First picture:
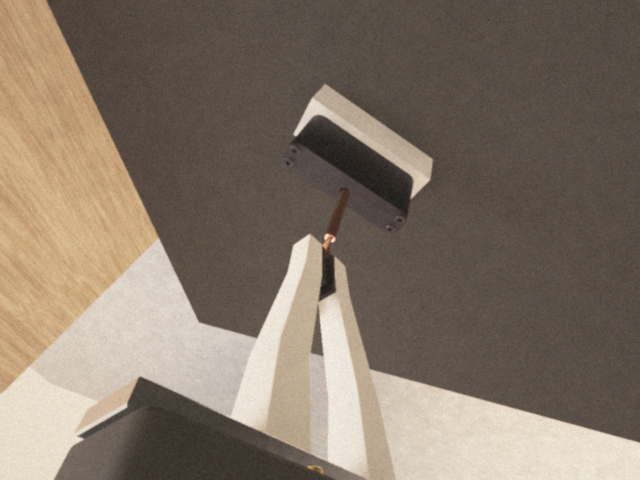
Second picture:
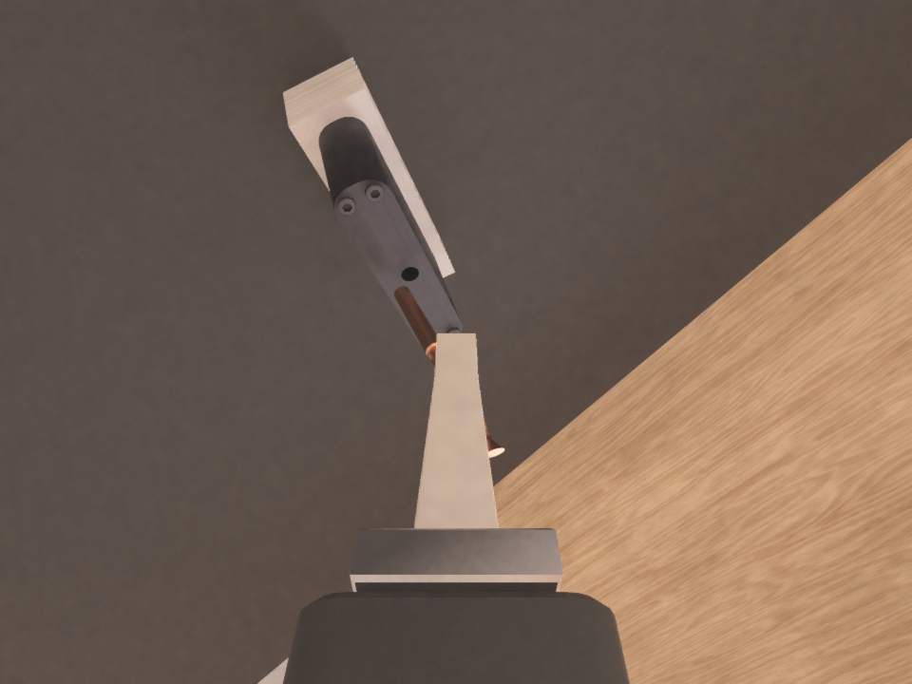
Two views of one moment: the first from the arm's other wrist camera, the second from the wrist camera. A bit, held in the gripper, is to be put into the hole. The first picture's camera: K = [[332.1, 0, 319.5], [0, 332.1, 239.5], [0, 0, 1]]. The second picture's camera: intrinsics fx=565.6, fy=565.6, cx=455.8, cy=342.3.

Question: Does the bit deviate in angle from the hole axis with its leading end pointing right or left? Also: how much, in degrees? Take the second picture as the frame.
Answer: left, 7°
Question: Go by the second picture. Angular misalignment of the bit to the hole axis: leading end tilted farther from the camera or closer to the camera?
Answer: farther
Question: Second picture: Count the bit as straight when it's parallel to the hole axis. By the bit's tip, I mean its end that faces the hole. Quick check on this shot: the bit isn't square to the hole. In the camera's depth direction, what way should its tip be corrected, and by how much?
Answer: Toward the camera, 7°
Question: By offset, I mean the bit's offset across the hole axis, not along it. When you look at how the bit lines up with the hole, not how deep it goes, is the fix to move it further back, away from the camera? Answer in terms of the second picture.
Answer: No
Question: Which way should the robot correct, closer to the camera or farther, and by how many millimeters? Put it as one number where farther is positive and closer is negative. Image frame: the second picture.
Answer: -1 mm
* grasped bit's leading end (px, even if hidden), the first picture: (345, 192)
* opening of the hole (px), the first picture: (344, 192)
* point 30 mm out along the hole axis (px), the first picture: (331, 220)
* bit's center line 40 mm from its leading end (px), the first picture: (328, 241)
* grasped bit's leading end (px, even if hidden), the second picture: (401, 292)
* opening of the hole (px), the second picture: (410, 274)
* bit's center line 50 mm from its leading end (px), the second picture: (448, 373)
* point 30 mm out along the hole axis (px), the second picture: (428, 327)
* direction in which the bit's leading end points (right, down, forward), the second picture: [-0.37, -0.58, 0.73]
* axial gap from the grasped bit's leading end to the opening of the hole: 7 mm
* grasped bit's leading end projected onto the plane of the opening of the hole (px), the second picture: (397, 280)
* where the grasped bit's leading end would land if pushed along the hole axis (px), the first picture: (348, 186)
